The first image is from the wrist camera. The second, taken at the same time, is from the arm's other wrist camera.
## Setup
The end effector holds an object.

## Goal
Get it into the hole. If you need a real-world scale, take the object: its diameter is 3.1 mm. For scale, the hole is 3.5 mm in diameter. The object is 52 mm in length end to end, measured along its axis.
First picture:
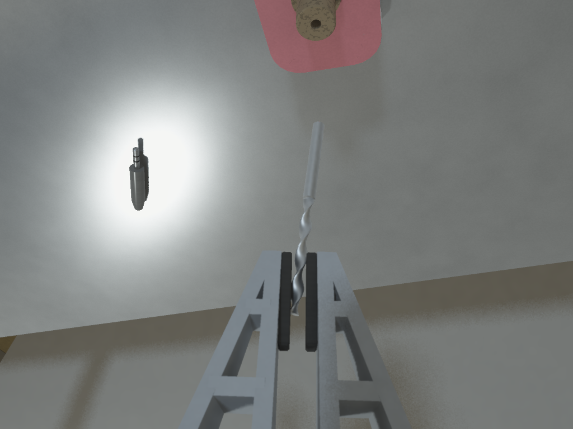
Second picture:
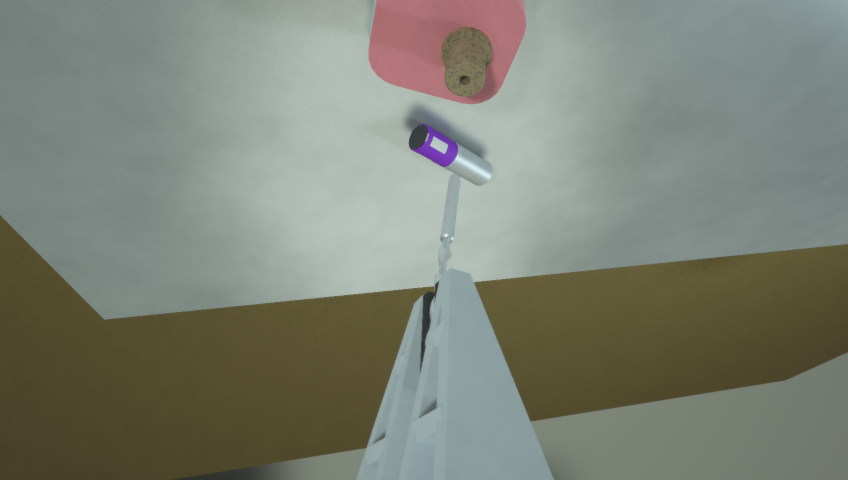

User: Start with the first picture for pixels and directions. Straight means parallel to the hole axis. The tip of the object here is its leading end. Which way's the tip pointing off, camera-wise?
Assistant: Toward the camera.
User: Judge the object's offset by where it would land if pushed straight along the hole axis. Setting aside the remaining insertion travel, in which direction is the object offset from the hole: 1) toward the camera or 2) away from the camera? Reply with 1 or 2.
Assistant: 2
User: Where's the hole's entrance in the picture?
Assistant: (315, 24)
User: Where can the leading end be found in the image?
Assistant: (318, 124)
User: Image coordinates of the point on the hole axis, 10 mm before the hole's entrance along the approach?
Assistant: (316, 44)
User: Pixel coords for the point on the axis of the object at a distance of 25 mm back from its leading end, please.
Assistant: (308, 204)
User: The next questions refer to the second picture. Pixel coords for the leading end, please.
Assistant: (454, 178)
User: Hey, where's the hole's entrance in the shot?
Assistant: (464, 80)
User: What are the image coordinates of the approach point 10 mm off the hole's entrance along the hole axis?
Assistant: (463, 100)
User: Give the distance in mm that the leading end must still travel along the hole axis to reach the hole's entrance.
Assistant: 42.9 mm
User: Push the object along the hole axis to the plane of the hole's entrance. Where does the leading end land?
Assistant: (461, 81)
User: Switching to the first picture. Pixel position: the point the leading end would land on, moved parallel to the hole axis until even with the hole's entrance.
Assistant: (318, 26)
